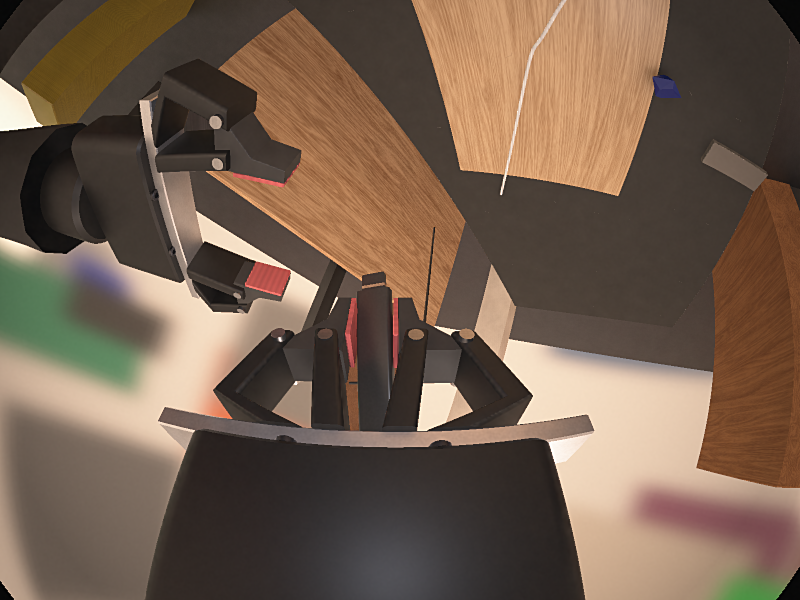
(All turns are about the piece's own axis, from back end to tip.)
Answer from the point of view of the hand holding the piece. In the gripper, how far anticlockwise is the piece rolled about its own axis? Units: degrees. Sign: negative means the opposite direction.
17
